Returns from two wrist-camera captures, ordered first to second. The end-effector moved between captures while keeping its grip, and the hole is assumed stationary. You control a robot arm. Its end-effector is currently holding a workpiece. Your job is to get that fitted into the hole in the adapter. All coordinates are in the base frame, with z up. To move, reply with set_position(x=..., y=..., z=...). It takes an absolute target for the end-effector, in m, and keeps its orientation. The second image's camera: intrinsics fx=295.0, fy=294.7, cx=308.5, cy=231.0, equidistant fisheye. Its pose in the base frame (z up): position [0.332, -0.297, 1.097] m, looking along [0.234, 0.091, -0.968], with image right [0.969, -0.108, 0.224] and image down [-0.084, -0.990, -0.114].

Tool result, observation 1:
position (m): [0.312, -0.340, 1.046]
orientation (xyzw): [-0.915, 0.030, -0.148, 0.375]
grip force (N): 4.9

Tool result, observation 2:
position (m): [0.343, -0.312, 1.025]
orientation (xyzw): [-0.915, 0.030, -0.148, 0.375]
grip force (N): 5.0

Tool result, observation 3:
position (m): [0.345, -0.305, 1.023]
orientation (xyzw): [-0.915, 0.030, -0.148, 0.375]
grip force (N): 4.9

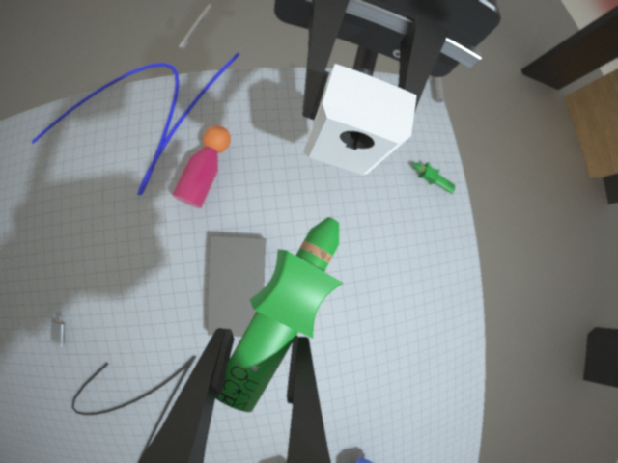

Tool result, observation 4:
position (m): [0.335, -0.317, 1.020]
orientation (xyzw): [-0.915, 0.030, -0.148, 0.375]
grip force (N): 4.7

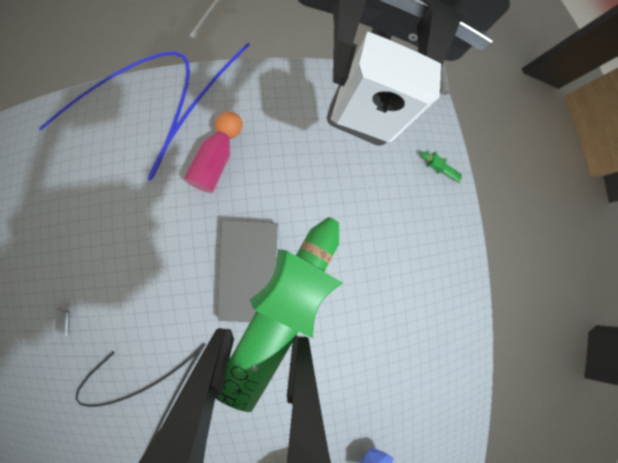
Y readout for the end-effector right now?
-0.317
